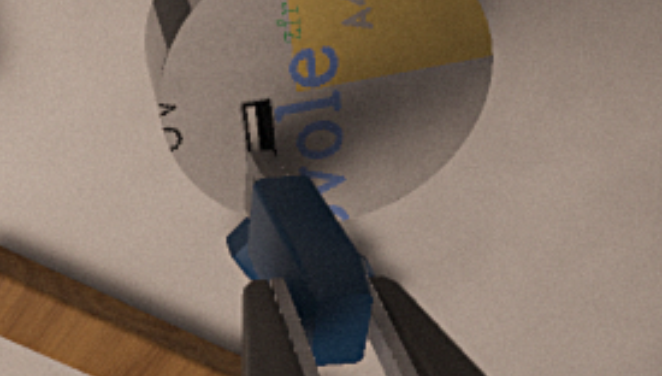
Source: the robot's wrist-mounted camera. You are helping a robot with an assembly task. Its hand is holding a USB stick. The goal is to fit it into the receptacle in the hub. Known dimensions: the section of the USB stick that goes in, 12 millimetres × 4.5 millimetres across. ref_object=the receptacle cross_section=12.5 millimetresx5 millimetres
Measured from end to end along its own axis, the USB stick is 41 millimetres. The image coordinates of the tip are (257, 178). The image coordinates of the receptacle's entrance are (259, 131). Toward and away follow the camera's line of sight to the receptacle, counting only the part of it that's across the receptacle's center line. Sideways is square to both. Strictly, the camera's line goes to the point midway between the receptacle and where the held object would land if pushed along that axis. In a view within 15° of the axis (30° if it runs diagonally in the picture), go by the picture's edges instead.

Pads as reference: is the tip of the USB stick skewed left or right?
left

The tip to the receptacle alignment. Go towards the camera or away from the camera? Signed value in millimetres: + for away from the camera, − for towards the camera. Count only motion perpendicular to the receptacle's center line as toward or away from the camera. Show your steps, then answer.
Tip at (257, 178), receptacle at (259, 131)
Gap along the axis ≈ 1.3 mm
Pushed straight in, it lands at (256, 175)
Its miss has a component of 39.2 px away from the camera
Scale that way ≈ 4.72 px/mm
Offset = 39.2 / 4.72 = 8.3 mm
=> -8.3

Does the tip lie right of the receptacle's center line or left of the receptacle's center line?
left

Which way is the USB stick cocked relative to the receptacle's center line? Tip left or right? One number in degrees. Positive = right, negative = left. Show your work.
Tip at (257, 178)
30 mm back along its center line: (315, 283)
If it were straight, that would be at (300, 286)
The difference has a component of 14.7 px right
At about 6.85 px/mm, that's 14.7 / 6.85 = 2.1 mm
Its back end leans asin(2.1 / 30) = 4° that way, so its tip points left
=> -4

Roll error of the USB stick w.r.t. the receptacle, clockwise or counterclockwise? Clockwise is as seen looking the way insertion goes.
clockwise

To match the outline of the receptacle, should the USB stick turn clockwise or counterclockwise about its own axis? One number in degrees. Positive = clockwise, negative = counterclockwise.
-10

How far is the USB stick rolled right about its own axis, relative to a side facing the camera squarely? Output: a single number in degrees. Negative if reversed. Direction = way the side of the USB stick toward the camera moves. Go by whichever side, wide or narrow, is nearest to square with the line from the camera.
27

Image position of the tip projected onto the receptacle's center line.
(261, 135)
